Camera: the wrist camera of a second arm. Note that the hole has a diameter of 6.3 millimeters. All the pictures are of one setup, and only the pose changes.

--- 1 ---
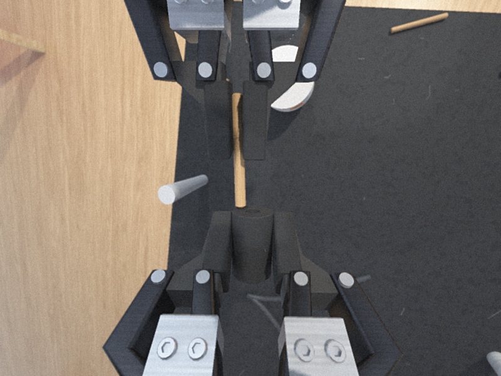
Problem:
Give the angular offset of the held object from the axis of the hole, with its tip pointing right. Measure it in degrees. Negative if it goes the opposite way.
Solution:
2
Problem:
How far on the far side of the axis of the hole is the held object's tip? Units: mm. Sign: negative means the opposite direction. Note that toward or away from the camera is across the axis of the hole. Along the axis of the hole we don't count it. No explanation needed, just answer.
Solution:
2.4

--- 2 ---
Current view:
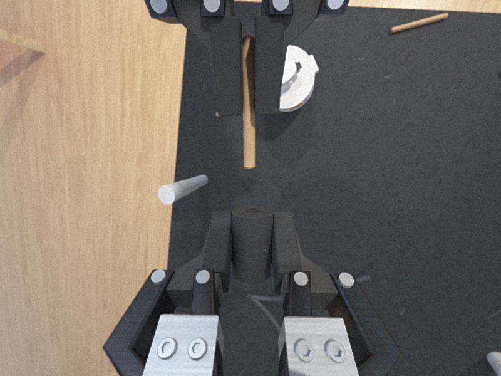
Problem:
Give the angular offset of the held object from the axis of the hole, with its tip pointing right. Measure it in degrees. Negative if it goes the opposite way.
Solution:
1
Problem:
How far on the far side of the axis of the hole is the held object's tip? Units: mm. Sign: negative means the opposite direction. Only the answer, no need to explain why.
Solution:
0.1
